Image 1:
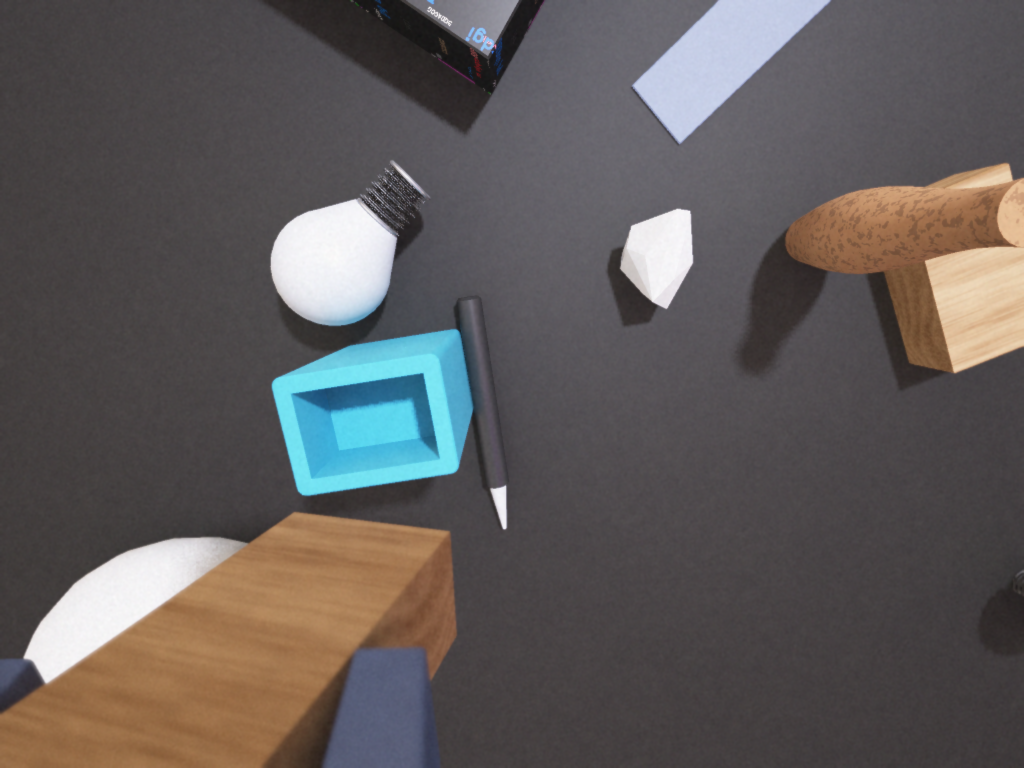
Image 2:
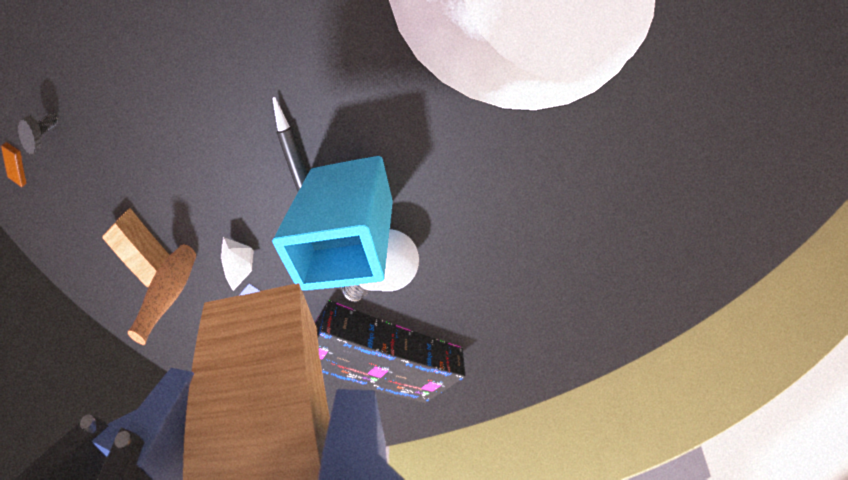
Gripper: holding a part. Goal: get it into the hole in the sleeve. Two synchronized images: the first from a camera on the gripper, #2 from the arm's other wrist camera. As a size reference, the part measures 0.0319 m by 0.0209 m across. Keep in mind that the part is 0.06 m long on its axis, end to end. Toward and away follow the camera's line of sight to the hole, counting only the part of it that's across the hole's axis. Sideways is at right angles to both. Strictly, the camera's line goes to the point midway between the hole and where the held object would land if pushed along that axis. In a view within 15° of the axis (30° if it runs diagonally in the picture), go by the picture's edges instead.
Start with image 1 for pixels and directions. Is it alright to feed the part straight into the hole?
Not yet. Swing the part's back end 17° right and 3° toward the top of the picture, pivoting on its tip. Turn it 8° counterclockwise, as seen from its back end. Shift the part 11.7 mm left and 15.7 mm toward the top of the picture. Then push it straight in.
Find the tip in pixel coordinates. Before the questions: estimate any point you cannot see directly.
(375, 570)
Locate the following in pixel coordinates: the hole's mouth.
(366, 426)
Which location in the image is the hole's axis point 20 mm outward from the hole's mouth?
(343, 451)
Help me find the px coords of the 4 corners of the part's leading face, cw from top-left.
(299, 513), (448, 532), (454, 629), (311, 604)
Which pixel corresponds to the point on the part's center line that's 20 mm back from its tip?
(307, 642)
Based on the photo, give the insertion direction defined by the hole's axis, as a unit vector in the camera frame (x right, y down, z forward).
[-0.01, -0.20, 0.98]
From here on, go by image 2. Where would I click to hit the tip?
(261, 315)
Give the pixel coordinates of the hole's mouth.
(328, 261)
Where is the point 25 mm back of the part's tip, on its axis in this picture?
(260, 381)
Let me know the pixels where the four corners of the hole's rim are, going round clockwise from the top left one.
(283, 245), (359, 235), (373, 276), (303, 284)
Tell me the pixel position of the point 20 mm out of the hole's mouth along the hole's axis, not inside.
(319, 296)
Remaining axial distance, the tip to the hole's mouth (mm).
42.8 mm
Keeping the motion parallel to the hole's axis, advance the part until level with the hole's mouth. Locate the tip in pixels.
(295, 232)
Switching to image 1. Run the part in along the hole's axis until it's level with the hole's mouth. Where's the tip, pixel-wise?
(414, 484)
